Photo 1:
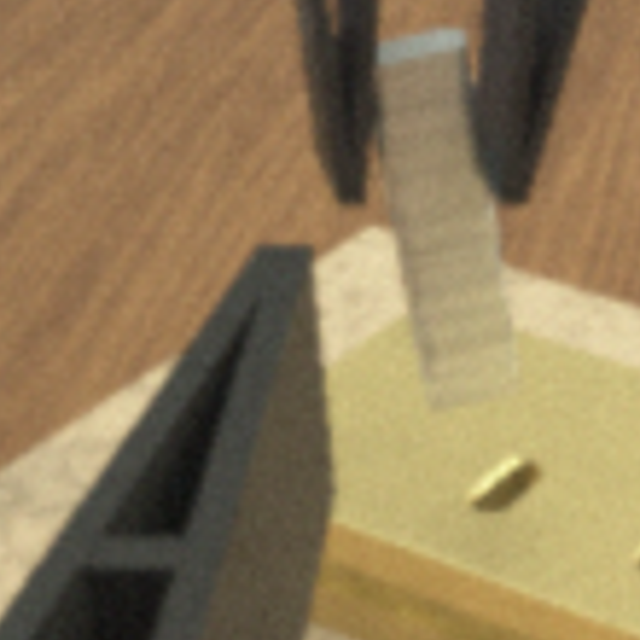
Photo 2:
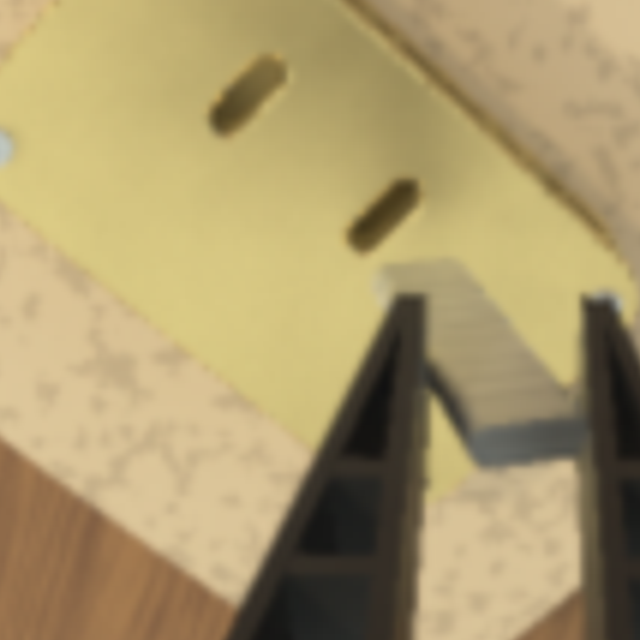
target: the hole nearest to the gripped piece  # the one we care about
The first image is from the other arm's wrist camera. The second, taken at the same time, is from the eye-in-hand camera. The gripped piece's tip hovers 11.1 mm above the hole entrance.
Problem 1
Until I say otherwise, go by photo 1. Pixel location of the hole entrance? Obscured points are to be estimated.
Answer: (508, 485)
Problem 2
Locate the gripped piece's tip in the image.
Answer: (473, 391)
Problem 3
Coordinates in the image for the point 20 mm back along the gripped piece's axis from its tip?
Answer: (448, 250)
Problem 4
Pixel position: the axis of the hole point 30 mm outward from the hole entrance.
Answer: (502, 252)
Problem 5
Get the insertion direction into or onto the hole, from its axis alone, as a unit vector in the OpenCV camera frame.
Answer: [-0.02, 0.89, 0.45]
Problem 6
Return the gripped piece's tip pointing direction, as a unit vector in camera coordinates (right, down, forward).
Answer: [0.08, 0.81, 0.59]
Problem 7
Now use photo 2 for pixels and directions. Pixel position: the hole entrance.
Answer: (384, 217)
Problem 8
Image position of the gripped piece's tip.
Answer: (418, 278)
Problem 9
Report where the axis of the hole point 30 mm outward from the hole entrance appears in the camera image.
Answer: (400, 333)
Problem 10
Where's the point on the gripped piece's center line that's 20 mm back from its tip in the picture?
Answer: (459, 337)
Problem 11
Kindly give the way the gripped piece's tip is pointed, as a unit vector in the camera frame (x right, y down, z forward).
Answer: [-0.25, -0.28, 0.93]
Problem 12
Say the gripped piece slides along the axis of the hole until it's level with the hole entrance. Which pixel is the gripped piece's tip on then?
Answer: (411, 238)
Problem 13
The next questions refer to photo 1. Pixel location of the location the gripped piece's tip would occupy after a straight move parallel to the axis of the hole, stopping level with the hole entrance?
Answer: (475, 474)
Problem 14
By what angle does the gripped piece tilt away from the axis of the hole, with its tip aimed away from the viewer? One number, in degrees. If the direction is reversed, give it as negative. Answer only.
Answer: 9
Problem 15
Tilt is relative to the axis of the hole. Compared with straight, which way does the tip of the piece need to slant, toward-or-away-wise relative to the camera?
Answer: Toward the camera
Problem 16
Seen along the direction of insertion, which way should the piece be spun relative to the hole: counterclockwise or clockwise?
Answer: It should be spun counterclockwise.
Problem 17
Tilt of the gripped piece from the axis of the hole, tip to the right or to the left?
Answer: Right
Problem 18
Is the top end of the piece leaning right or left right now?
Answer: Left
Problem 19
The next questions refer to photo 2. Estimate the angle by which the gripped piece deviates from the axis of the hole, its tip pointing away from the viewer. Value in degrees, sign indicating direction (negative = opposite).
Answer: 7
